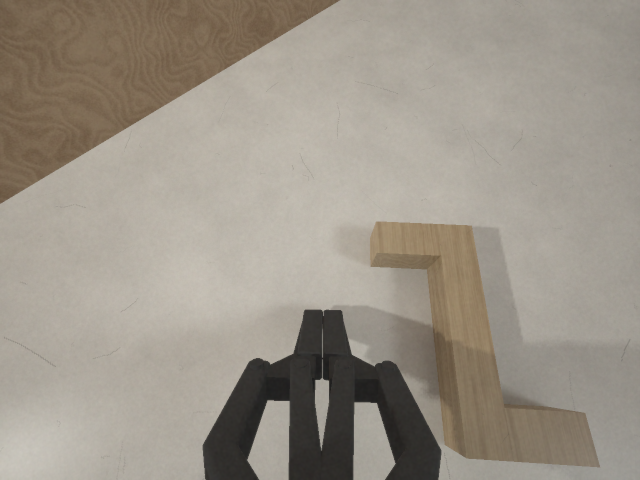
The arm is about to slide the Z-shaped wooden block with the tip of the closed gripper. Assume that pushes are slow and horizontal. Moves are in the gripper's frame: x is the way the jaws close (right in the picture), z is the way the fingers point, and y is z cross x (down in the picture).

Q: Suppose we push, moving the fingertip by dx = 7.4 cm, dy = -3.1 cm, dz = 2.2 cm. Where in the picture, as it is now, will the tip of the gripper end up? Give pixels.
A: (457, 252)

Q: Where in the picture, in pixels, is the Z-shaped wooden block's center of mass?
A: (459, 327)

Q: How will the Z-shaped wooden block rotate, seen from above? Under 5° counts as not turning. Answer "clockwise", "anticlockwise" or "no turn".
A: clockwise
